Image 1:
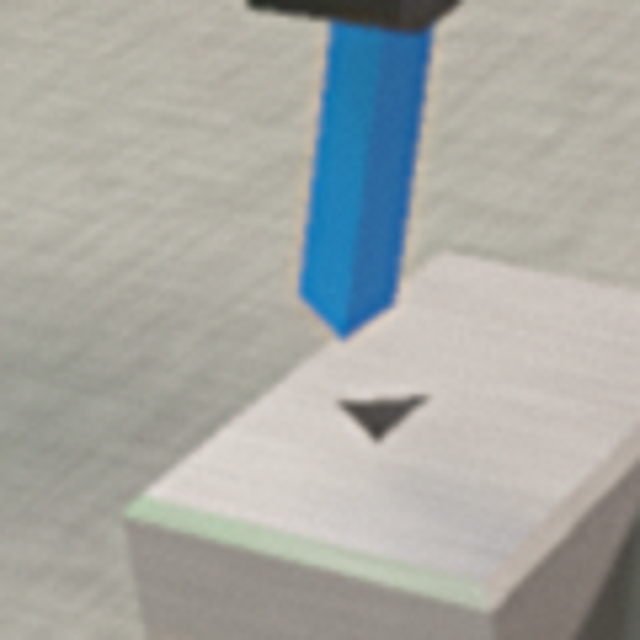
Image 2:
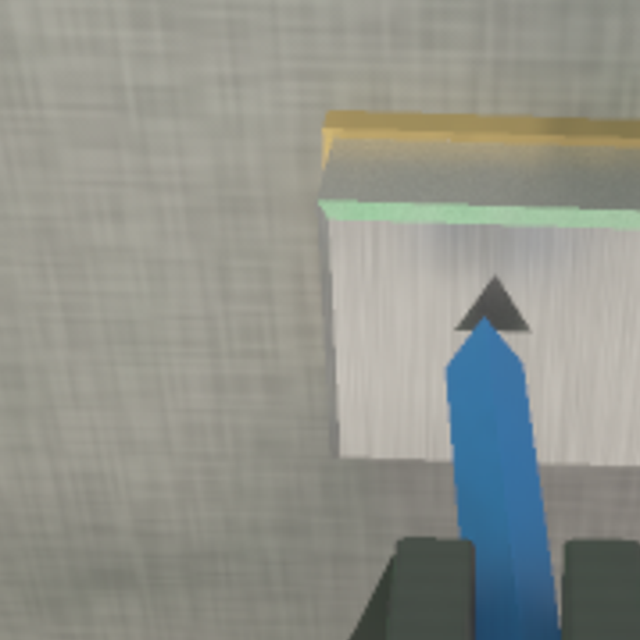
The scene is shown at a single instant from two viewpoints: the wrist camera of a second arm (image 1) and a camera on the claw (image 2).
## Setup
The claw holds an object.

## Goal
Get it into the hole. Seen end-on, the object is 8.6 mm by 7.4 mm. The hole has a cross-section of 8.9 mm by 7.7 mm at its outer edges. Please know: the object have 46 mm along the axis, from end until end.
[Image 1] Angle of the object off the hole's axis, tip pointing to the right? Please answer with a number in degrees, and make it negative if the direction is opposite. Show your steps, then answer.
Tip at (345, 319)
20 mm back along its center line: (372, 110)
If it were straight, that would be at (315, 108)
The difference has a component of 55.9 px to the right
At about 12.36 px/mm, that's 55.9 / 12.36 = 4.5 mm
Its back end leans asin(4.5 / 20) = 13° that way, so its tip points to the left
Answer: -13
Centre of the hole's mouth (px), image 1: (381, 413)
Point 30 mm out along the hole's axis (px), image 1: (339, 102)
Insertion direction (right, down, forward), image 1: [0.03, 0.89, 0.46]
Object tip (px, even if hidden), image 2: (483, 346)
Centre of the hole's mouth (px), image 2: (494, 312)
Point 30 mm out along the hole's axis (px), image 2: (487, 478)
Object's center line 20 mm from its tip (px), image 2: (500, 490)
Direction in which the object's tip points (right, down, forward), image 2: [-0.09, -0.73, 0.68]
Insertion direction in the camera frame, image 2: [0.02, -0.58, 0.81]
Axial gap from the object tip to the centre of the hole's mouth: 9.6 mm
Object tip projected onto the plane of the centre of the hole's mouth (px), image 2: (486, 298)
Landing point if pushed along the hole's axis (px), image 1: (358, 414)
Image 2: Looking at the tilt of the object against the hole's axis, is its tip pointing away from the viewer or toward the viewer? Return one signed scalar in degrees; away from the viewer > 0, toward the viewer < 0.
-11
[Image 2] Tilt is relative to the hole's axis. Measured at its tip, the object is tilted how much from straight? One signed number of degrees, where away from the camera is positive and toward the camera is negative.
-11°
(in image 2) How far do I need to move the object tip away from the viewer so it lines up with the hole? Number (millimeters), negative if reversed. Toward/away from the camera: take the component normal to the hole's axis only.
1.8
